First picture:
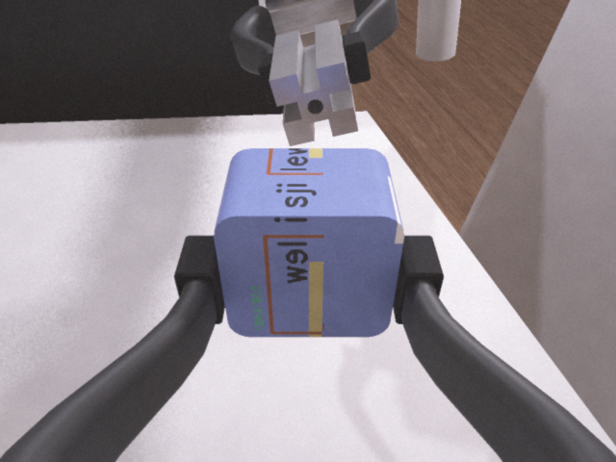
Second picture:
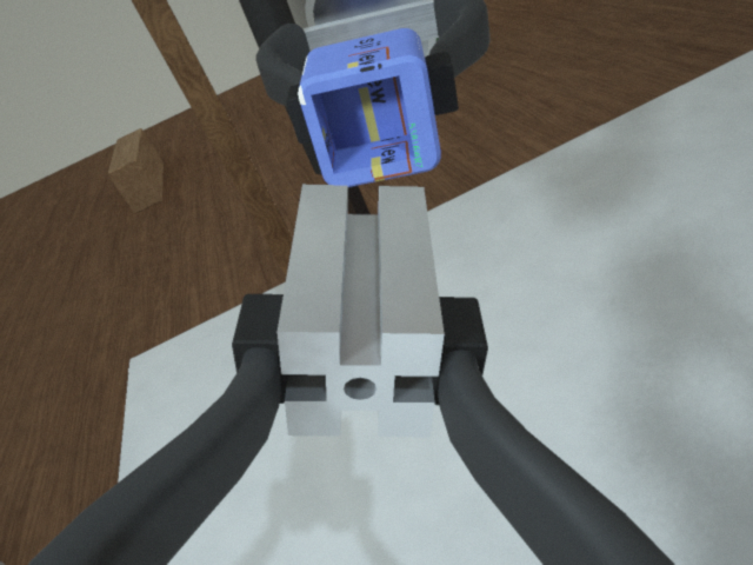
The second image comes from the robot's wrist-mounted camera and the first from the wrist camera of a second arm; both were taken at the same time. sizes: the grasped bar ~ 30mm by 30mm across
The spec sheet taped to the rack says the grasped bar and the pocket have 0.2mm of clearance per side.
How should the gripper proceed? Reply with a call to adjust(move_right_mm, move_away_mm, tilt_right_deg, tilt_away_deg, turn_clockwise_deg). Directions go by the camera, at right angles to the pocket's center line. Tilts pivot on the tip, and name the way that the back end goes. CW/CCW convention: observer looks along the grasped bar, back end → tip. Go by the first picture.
adjust(-0.2, 0.0, 0, 0, -14)
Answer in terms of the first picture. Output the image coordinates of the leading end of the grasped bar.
(315,106)
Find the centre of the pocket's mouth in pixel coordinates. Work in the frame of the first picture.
(317,205)
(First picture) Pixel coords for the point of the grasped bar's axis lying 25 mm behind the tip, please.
(314,82)
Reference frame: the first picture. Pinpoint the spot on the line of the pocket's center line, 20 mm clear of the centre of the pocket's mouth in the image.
(316,170)
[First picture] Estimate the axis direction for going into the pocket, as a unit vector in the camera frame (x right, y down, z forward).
[0.00, 0.65, -0.76]
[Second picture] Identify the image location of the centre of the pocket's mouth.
(364,127)
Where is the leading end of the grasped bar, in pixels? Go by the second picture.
(362,236)
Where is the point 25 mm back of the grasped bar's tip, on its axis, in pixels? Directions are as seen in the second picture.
(361,297)
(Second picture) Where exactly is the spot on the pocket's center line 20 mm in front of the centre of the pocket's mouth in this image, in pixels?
(364,153)
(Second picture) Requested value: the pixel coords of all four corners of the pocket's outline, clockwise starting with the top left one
(310,95), (399,75), (415,157), (333,174)
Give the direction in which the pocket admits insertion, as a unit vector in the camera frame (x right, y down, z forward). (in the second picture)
[-0.01, -0.64, 0.77]
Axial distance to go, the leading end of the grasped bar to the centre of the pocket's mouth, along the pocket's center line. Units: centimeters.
6.74 cm
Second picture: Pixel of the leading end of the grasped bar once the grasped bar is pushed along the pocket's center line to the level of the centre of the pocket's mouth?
(364,127)
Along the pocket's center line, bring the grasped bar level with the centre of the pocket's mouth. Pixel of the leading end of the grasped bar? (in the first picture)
(317,205)
